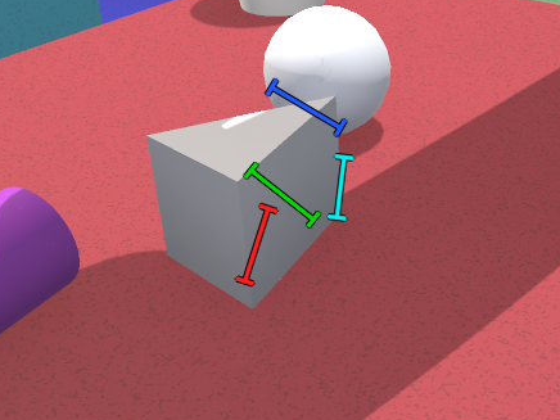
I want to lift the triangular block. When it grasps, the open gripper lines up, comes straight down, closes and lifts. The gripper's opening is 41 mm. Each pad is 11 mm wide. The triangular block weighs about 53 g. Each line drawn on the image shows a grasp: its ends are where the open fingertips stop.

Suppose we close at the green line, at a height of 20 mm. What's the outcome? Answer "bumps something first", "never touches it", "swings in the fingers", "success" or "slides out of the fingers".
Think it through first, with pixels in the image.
Open fingertips: (251, 170) and (313, 219)
Way in: clear.
The fingers overlap it by 24 mm from their tips.
Width at the pads: 27 mm
Once gripped, the pads press on it about 20° from head-on.
Weight: about 53 g
Center of mass: (249, 197), 11 mm horizontally from the middle of where it's gripped
The pads can hold that.
Answer: success
